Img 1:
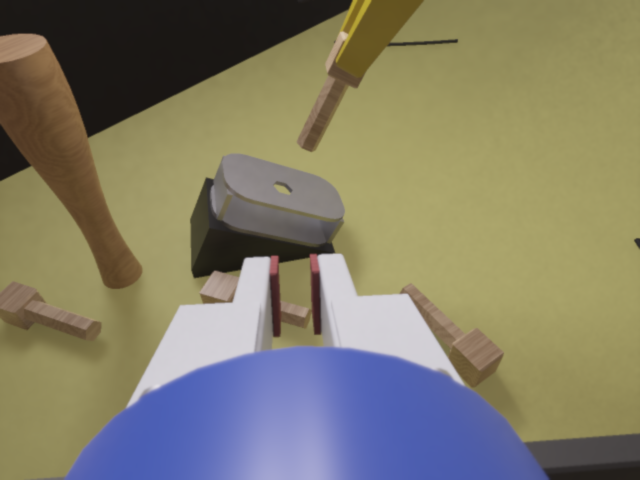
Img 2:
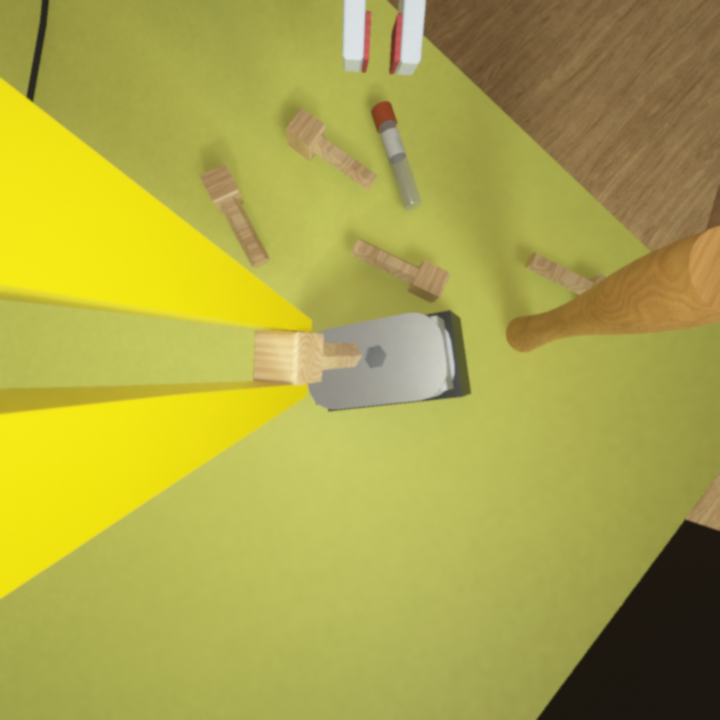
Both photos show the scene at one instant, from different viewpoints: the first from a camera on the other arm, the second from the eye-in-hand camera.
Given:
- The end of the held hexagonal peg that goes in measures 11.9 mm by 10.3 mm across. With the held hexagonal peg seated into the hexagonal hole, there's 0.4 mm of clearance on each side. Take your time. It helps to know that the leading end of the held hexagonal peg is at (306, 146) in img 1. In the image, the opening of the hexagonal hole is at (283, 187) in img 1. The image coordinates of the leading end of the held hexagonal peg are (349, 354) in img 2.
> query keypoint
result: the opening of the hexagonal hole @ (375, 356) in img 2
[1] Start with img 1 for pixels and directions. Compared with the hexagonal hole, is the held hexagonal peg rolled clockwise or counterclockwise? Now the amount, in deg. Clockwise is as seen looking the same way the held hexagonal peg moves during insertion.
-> clockwise, 12 deg

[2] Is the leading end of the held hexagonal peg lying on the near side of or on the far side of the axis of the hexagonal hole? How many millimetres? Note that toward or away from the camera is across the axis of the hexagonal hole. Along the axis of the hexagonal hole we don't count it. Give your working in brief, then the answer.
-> Img 1: leading end at (306, 146), hexagonal hole at (283, 187)
Img 2: leading end at (349, 354), hexagonal hole at (375, 356)
Let g be the gap along the axis, d the offset away from img 1's camera, and s the offset to the right in img 1
s ≈ 0.9 mm
In img 1 it looks 26.1 mm out along the axis: 0.86 g + 0.51 d = 26.1
In img 2 it looks 0.3 mm across the axis (down is positive): 0.98 d - 0.19 s = 0.3
Solving: g = 30.1 mm, d = 0.5 mm
Final answer: far side, 0.5 mm

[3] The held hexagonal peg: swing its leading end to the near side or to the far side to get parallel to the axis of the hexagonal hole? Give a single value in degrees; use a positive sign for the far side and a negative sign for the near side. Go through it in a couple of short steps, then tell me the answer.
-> If it were straight, the held hexagonal peg would be seen about 65° from end-on
It's seen about 68° from end-on
Its rear end leans 68 - 65 = 3° to the far side, so its leading end points to the near side
Final answer: +3
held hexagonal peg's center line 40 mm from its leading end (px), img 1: (339, 79)
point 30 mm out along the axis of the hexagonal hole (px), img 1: (304, 145)
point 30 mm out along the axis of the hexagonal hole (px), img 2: (351, 354)
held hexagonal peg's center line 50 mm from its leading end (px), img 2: (289, 356)
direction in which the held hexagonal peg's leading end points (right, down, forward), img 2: [0.38, -0.02, 0.92]
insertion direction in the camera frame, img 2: [0.38, 0.02, 0.92]
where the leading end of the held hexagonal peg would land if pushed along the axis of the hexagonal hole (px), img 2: (373, 356)
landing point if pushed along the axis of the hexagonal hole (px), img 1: (284, 188)
